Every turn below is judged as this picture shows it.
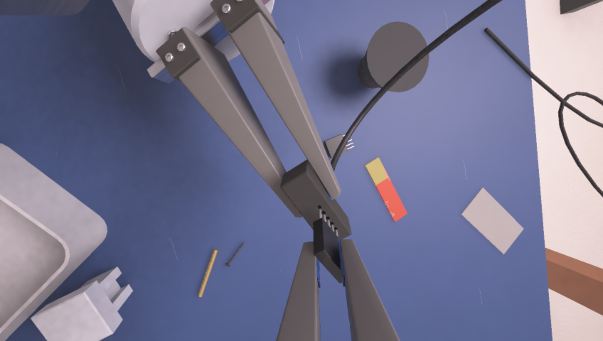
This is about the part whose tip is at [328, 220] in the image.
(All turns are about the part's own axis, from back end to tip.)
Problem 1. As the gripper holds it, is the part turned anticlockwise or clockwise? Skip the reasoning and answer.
anticlockwise
